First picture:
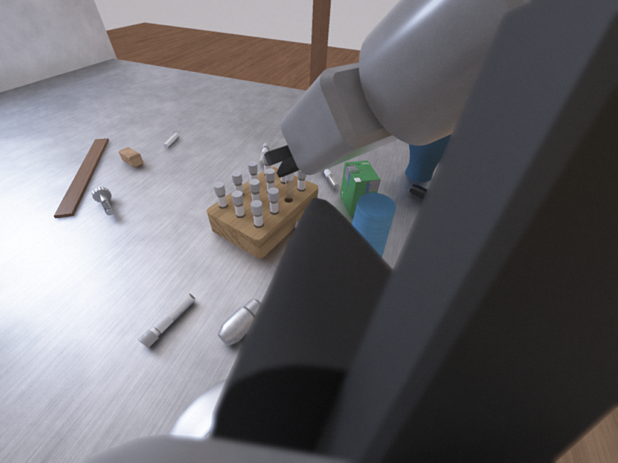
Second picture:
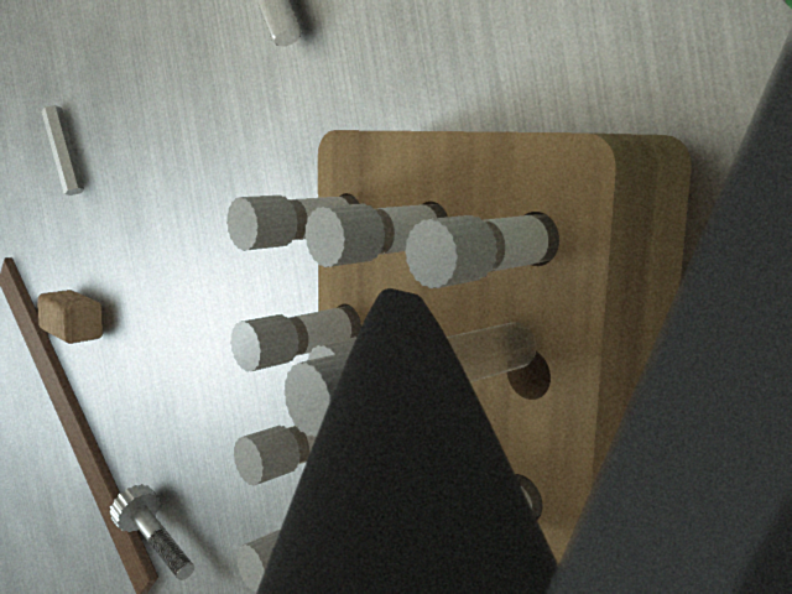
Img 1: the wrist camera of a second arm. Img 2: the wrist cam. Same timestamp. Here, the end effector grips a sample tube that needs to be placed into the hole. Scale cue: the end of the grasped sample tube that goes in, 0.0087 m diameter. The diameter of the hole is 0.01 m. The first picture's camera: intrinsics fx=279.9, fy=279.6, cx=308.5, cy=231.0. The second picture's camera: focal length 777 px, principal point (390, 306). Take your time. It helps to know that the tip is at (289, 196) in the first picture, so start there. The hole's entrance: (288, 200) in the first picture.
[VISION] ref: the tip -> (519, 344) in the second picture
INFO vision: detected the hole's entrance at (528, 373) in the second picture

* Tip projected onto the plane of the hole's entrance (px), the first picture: (289, 196)
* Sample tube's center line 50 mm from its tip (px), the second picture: (310, 398)
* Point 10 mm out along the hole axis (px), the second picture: (495, 385)
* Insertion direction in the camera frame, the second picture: [0.71, -0.14, 0.69]
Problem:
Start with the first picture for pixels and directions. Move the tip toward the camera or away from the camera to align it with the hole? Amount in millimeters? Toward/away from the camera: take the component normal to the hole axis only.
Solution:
Toward, 5.6 mm
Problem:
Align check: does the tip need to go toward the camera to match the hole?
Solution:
Yes
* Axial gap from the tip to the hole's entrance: 0.2 mm
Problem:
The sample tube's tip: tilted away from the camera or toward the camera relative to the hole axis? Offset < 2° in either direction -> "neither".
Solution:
neither
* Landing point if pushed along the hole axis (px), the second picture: (519, 343)
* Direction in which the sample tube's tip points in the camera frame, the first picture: [-0.04, 0.72, 0.69]
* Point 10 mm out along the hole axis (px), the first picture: (288, 193)
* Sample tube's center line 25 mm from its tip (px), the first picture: (289, 178)
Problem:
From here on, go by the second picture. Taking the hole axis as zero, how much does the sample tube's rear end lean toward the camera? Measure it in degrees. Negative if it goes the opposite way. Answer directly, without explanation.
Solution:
-0.2
